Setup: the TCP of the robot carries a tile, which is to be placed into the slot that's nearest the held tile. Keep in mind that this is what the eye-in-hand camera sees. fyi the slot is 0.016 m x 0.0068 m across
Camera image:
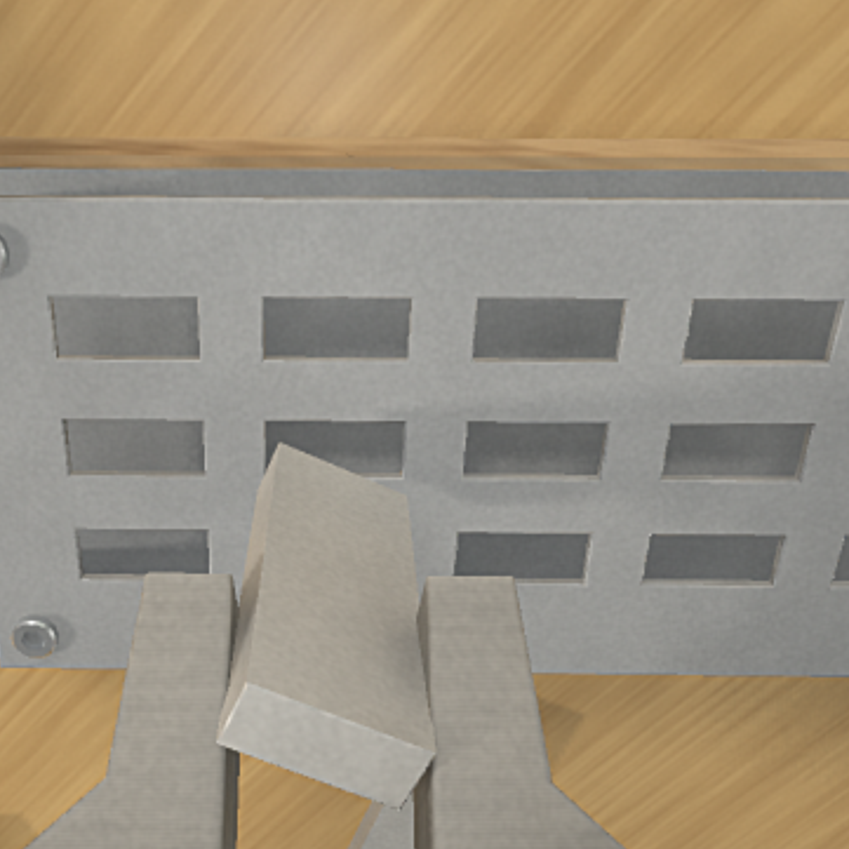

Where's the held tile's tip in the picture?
(332, 491)

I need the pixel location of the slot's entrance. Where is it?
(334, 450)

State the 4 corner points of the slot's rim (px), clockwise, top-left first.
(264, 421), (405, 422), (402, 478), (265, 477)

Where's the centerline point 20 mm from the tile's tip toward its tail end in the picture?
(330, 579)

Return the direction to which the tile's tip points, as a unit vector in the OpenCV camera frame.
[0.04, -0.51, 0.86]

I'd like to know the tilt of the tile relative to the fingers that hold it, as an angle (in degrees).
38

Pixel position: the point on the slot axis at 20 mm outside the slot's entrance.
(336, 526)

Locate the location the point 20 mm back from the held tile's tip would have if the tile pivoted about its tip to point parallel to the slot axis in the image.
(334, 578)

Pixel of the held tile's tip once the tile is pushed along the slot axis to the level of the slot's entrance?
(331, 465)

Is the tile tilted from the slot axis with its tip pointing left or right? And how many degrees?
1° right

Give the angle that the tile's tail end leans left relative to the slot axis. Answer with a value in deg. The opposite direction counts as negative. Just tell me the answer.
+1

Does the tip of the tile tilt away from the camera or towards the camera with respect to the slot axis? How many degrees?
0°

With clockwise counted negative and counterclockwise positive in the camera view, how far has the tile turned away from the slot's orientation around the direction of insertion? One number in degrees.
-23°

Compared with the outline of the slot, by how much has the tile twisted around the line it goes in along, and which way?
Clockwise, 23°.

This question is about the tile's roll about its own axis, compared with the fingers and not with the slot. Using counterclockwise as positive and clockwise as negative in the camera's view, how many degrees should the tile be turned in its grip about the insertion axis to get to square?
+23°

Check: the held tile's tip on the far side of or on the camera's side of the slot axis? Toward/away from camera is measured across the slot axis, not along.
Far side

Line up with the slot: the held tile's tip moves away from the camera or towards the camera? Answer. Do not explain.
Towards
